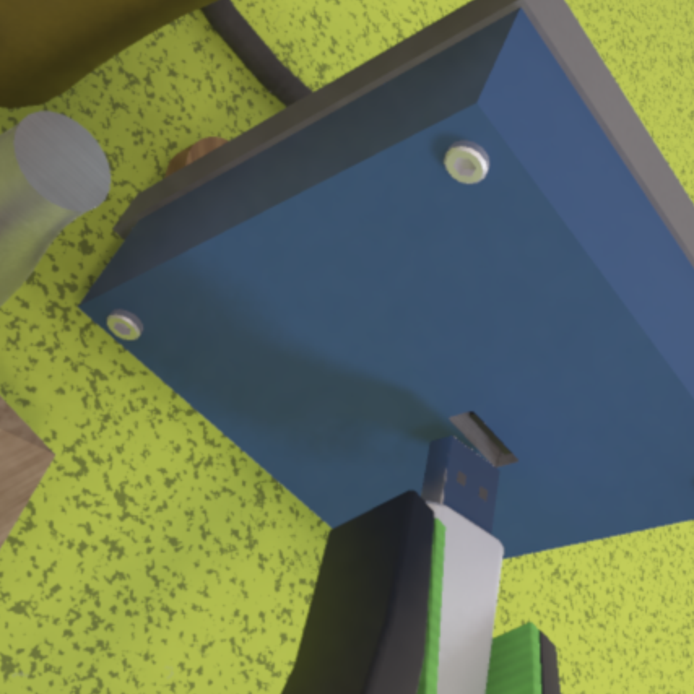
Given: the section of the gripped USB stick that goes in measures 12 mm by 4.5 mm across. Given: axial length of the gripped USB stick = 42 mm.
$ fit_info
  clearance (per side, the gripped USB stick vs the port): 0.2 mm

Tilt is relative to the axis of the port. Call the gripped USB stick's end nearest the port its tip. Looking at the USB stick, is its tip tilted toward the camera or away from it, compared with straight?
toward

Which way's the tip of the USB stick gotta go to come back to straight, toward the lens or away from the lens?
Away

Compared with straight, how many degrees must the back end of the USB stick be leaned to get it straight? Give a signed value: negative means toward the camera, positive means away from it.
-9°

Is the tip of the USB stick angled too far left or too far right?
Too far left

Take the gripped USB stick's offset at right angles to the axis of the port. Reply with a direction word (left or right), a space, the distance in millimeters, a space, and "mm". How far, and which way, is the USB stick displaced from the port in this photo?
left 1.9 mm

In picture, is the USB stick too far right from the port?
No

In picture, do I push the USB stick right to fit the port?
Yes
